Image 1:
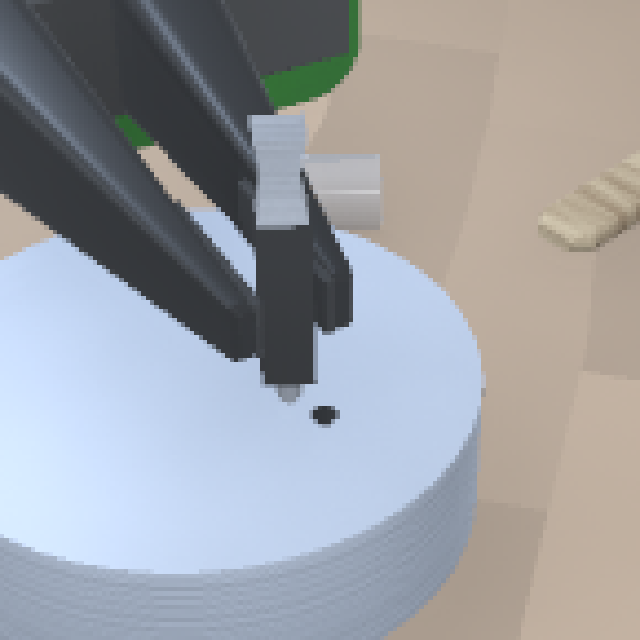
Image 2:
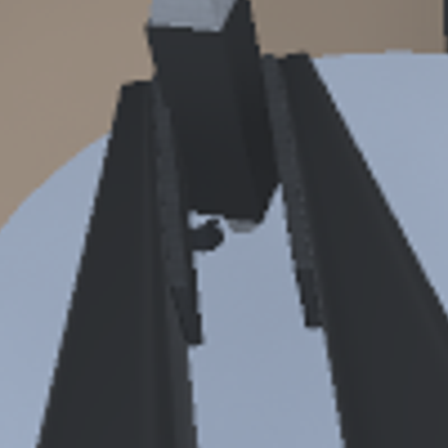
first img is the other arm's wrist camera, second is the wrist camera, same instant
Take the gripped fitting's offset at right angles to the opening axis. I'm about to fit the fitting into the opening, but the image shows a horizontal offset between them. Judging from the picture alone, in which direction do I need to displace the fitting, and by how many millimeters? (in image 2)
Left, 4 mm.
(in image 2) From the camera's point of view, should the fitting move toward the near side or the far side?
Toward the far side.
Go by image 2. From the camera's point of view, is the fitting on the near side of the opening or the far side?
The near side.
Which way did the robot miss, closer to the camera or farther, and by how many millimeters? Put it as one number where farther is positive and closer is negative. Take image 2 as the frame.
-3 mm
